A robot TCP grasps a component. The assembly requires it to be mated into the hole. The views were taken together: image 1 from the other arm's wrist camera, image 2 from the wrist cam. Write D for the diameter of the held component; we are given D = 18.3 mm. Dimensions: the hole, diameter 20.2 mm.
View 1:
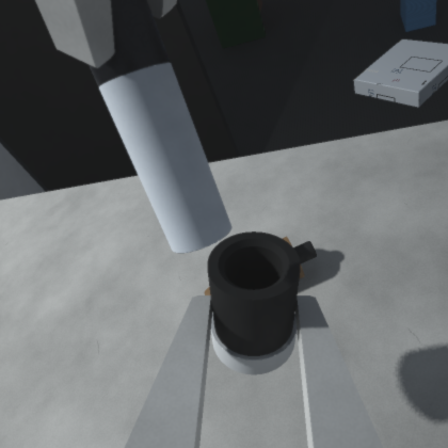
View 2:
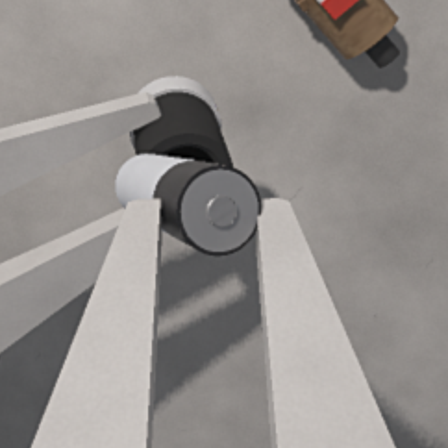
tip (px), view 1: (202, 238)
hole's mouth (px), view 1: (253, 262)
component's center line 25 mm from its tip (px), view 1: (167, 154)
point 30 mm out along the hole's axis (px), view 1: (253, 190)
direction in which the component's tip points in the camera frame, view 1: [0.31, 0.87, 0.37]
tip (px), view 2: (145, 185)
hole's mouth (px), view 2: (186, 176)
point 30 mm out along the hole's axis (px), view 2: (198, 229)
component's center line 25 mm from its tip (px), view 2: (168, 192)
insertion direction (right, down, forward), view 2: [-0.09, -0.41, 0.91]
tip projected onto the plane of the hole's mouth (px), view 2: (141, 152)
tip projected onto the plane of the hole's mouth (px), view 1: (208, 283)

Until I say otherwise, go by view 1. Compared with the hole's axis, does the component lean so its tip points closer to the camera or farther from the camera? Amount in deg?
22.8° closer

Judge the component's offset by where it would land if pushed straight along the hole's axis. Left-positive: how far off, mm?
15.5 mm

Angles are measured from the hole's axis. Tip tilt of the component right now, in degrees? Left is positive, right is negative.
-16.5°

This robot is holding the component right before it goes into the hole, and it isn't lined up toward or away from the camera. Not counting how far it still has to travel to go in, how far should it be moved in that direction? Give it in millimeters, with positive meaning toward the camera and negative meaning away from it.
-7.8 mm

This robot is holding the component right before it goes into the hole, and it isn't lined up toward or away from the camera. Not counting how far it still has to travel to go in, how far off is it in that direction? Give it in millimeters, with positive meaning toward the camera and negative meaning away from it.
+7.8 mm
